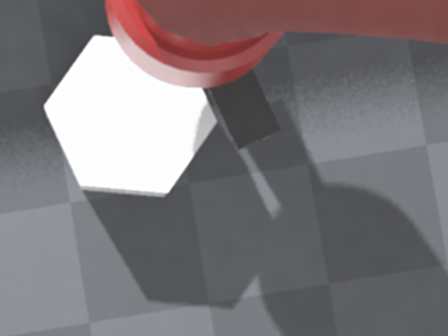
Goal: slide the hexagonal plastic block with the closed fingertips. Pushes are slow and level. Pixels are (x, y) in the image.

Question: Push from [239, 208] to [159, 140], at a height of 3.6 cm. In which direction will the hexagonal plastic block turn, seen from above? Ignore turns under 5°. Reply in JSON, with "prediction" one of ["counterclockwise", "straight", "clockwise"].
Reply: {"prediction": "straight"}
